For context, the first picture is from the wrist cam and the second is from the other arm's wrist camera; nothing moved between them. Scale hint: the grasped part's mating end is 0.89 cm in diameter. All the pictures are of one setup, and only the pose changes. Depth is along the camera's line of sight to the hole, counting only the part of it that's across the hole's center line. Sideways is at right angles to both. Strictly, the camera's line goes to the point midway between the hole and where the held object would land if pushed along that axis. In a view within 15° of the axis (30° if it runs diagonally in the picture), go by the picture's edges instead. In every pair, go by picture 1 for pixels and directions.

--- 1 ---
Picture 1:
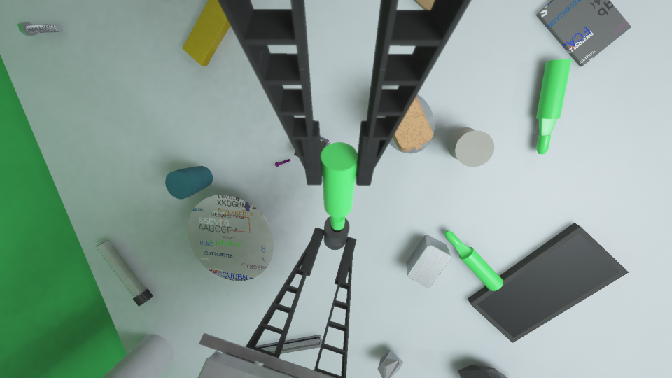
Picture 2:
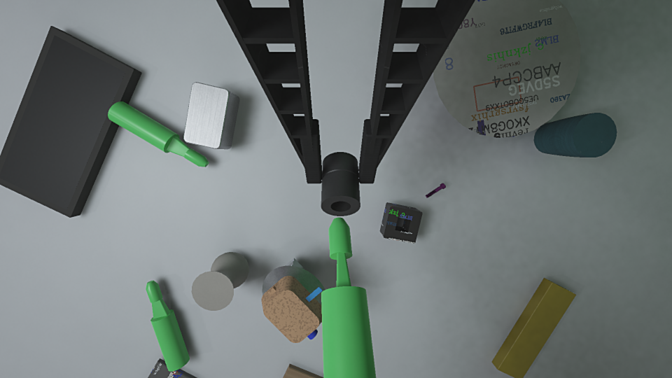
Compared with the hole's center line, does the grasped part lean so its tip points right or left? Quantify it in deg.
right, 3°
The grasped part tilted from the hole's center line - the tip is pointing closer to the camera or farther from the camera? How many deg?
closer, 1°
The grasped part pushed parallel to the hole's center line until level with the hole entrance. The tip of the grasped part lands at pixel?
(336, 231)
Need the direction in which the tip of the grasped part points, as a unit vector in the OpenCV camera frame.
[-0.01, 0.54, 0.84]

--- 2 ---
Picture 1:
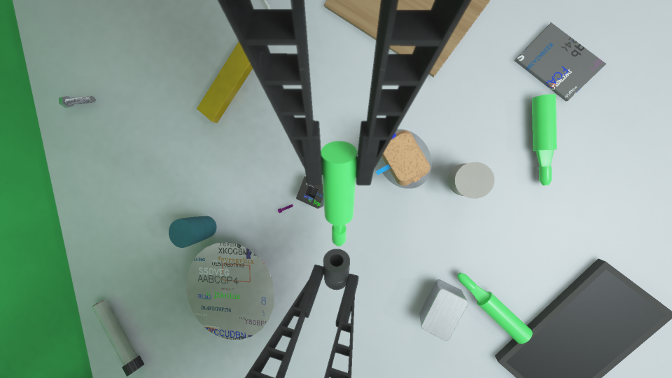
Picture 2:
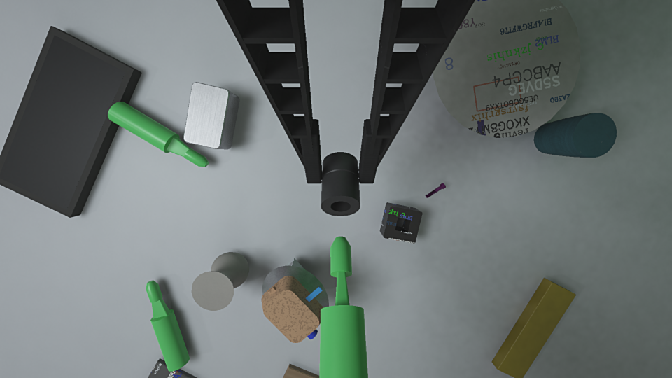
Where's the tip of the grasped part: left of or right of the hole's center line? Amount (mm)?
right, 1.3 mm
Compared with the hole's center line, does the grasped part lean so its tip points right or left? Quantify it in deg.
right, 1°
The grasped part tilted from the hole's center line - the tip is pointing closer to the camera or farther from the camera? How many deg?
0°
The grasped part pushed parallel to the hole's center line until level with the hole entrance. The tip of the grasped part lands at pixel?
(338, 254)
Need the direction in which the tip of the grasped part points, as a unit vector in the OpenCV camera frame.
[0.01, 0.70, 0.72]

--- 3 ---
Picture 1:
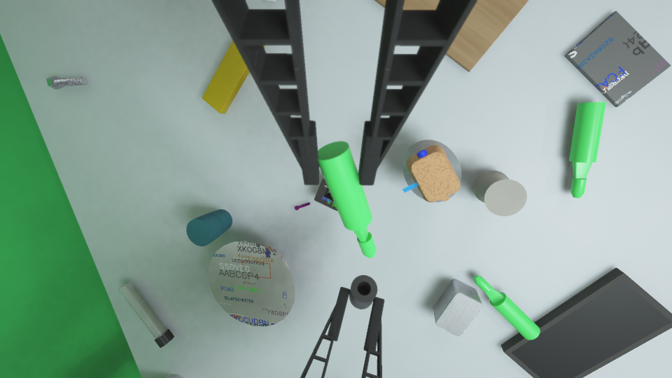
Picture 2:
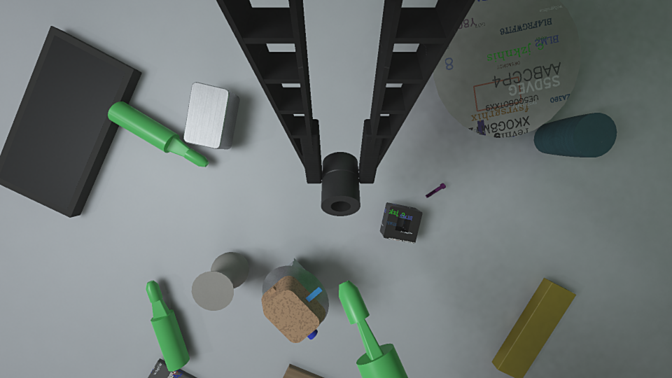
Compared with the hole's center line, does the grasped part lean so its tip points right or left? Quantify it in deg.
right, 26°
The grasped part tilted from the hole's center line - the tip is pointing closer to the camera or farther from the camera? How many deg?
closer, 14°
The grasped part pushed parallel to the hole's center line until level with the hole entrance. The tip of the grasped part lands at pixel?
(366, 270)
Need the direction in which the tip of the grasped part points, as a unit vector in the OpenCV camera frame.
[0.31, 0.78, 0.54]

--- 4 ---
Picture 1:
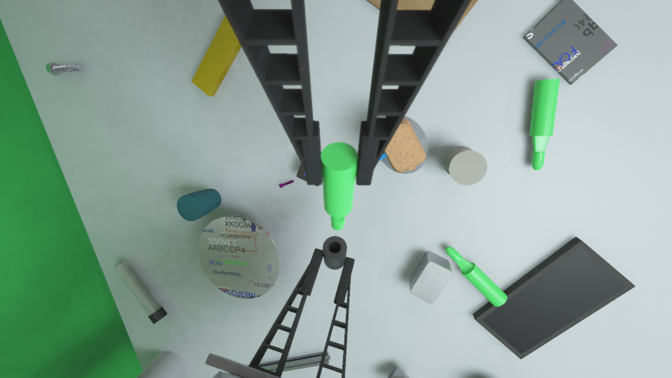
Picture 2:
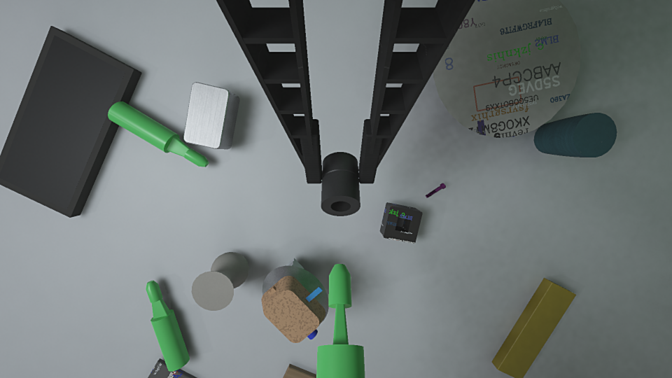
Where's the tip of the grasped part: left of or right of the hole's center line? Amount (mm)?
right, 1.7 mm
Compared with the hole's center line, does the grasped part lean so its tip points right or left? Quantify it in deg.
0°
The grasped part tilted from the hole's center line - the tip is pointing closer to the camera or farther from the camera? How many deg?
0°
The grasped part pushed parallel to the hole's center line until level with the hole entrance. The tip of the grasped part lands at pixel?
(337, 241)
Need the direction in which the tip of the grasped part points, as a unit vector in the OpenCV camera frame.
[-0.01, 0.54, 0.84]

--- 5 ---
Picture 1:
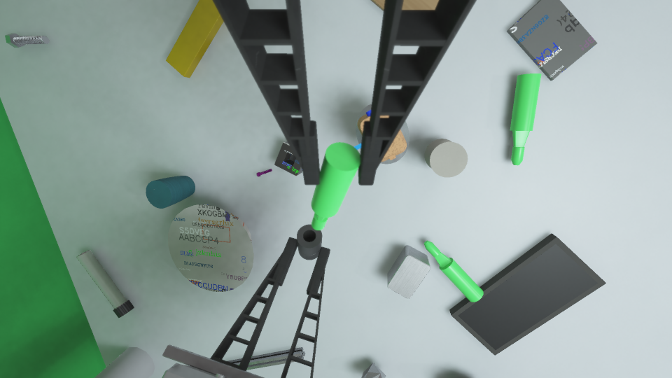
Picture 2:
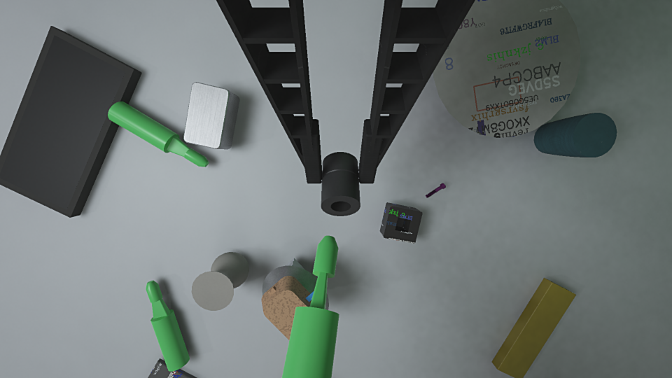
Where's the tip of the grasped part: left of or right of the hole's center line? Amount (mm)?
right, 5.2 mm
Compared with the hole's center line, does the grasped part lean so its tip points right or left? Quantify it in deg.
left, 9°
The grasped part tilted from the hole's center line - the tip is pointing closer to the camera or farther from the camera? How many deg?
0°
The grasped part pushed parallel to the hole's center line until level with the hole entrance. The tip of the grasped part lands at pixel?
(316, 235)
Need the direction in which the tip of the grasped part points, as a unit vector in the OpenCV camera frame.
[-0.21, 0.54, 0.82]
